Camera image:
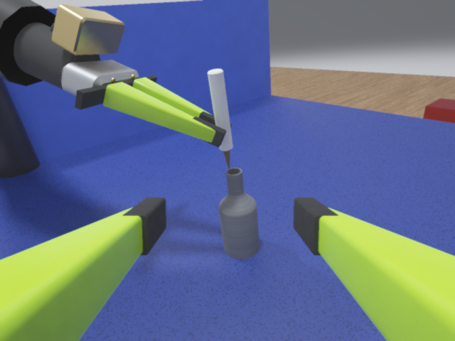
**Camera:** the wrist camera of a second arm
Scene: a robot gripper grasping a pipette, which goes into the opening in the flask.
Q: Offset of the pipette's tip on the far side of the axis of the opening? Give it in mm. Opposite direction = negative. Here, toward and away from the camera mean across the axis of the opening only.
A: -1.1
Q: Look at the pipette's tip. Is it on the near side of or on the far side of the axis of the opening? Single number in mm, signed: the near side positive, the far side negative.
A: +1.1
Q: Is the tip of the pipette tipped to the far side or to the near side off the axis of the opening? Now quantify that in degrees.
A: far side, 5°
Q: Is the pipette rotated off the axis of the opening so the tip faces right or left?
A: right
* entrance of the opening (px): [234, 171]
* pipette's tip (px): [229, 168]
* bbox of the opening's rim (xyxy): [227, 168, 240, 174]
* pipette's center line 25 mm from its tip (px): [225, 146]
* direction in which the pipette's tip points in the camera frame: [0.12, 0.84, 0.53]
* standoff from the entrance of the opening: 3.9 mm
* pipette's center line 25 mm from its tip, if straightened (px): [226, 145]
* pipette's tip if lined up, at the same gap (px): [233, 167]
